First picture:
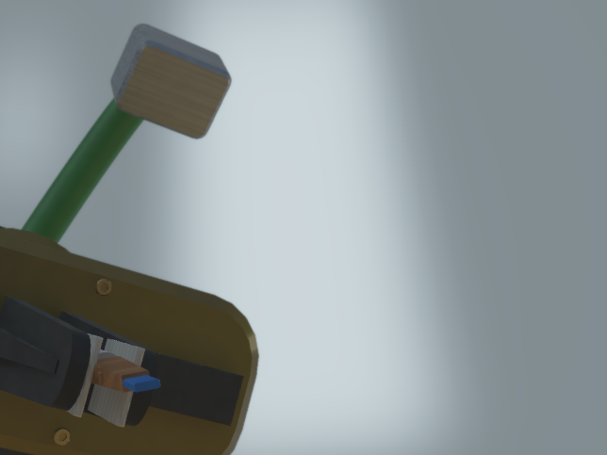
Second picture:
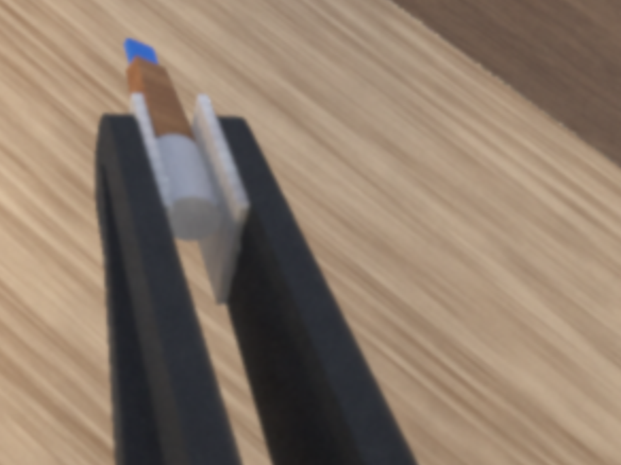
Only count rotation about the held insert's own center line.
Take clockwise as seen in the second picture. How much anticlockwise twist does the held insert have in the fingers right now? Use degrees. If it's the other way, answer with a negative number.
-23.6
